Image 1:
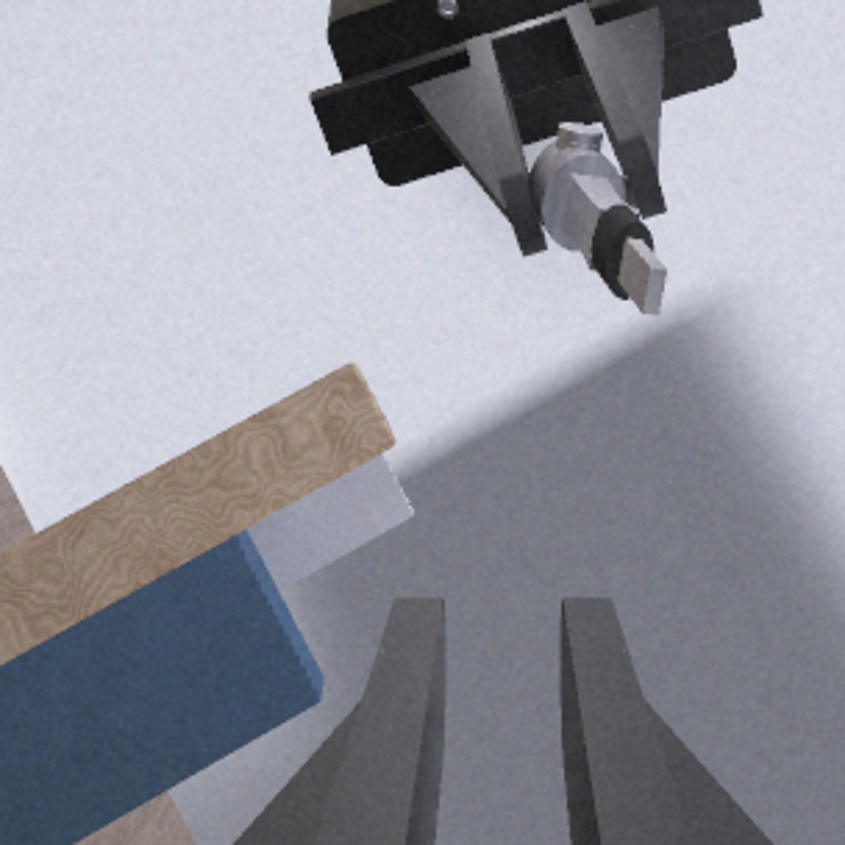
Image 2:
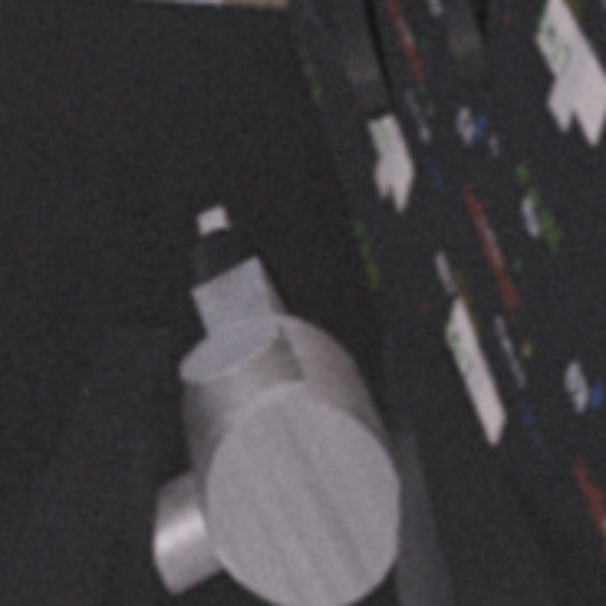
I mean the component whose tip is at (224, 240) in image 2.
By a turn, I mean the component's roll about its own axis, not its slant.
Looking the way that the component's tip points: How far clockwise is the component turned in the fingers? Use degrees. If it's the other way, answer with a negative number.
-27
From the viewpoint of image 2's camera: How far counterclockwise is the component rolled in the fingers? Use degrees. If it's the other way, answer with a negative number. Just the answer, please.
+27
